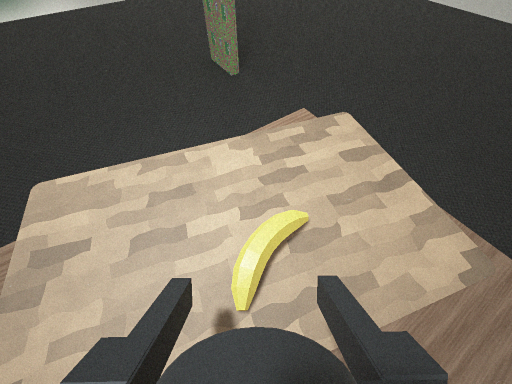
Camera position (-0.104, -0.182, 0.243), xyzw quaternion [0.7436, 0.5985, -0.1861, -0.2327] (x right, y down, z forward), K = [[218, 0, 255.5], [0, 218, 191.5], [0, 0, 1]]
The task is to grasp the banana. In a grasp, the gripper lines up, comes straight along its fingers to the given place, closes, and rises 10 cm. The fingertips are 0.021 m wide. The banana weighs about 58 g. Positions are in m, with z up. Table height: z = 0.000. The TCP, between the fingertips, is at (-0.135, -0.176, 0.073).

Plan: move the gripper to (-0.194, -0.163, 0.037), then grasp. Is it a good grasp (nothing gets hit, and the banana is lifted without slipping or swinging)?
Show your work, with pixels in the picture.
Open fingertips: (210, 233) and (299, 231)
Their height above the table: 0.037 m
Way in: clear.
Between the pads: nothing. They close 0.005 m short of it.
Answer: No.

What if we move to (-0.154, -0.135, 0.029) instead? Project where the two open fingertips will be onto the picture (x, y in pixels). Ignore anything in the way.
(245, 269) and (338, 267)

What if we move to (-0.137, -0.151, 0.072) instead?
(226, 280) and (347, 278)

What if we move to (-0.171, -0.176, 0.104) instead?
(179, 226) and (307, 225)

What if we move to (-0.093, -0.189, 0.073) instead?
(174, 368) and (322, 365)
